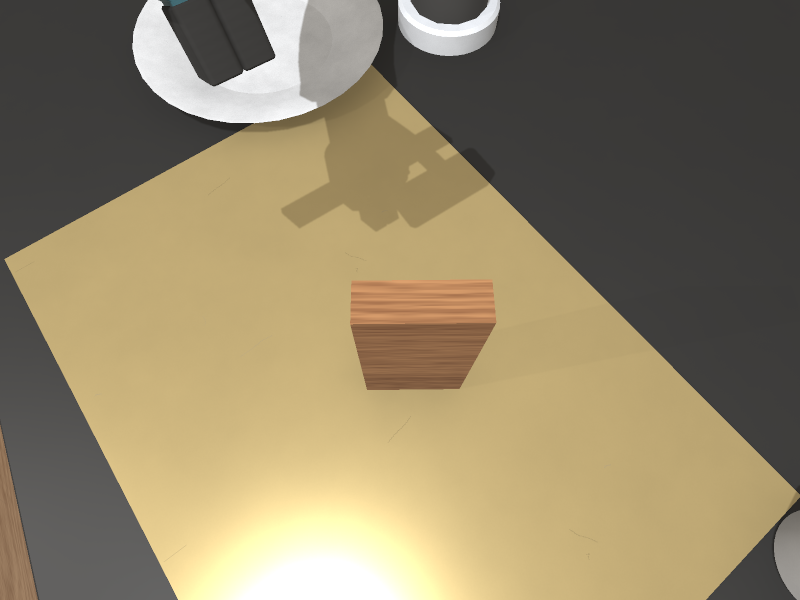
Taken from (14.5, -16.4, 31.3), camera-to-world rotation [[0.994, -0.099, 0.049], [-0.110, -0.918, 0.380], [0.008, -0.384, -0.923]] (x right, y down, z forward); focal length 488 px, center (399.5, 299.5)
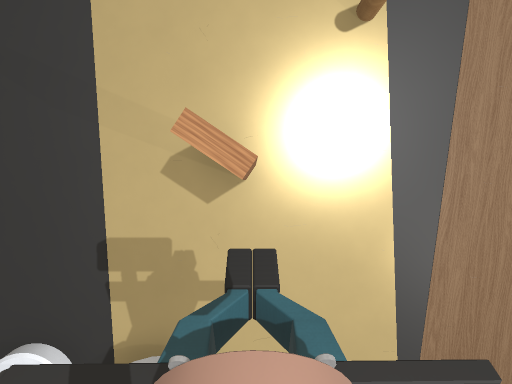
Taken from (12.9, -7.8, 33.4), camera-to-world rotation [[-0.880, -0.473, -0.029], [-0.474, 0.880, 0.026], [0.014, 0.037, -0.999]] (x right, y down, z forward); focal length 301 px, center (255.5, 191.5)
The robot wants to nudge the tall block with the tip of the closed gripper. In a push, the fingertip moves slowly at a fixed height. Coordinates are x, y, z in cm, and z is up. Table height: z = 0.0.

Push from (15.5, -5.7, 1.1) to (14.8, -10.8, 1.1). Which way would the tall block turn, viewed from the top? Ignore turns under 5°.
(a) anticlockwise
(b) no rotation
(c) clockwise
a
